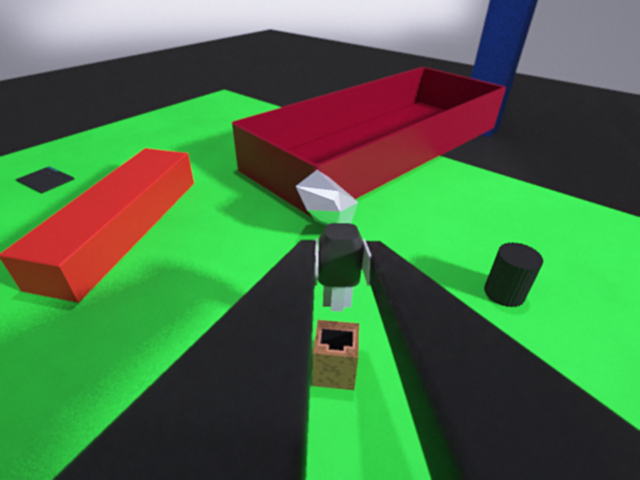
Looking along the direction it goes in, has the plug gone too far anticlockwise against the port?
Yes
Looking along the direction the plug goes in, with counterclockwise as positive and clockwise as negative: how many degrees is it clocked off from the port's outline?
5°
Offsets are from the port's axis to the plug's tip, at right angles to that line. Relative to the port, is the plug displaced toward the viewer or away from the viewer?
Away from the viewer
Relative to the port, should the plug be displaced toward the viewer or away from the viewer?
Toward the viewer
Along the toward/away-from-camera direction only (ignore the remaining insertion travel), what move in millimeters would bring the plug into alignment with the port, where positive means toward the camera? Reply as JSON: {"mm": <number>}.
{"mm": 17.3}
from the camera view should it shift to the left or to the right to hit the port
to the right
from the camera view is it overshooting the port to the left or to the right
to the left
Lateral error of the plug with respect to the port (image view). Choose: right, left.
Left
